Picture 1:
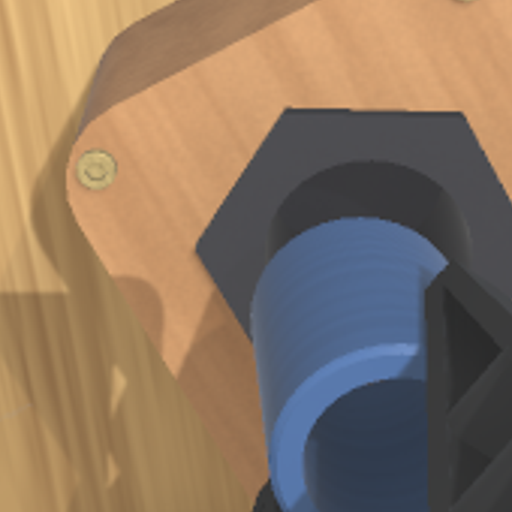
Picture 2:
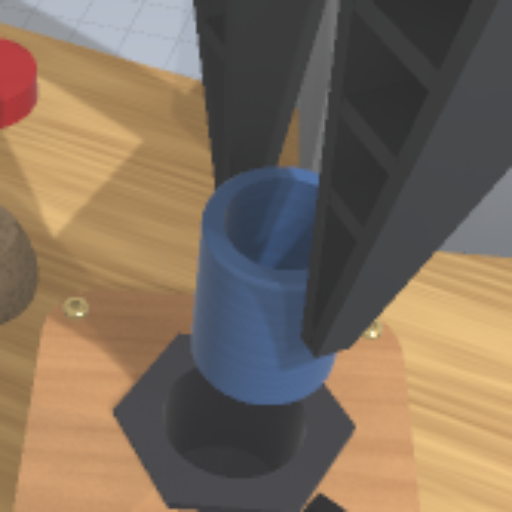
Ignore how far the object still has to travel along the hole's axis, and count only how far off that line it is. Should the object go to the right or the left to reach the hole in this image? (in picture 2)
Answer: The left

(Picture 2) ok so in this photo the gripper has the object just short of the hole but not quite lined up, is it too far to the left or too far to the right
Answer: too far to the right

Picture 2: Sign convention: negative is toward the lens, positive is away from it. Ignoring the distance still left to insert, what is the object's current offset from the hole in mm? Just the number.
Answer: 1.6

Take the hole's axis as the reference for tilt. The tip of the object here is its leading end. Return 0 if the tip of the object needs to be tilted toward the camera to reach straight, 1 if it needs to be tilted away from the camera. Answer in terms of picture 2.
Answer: 0
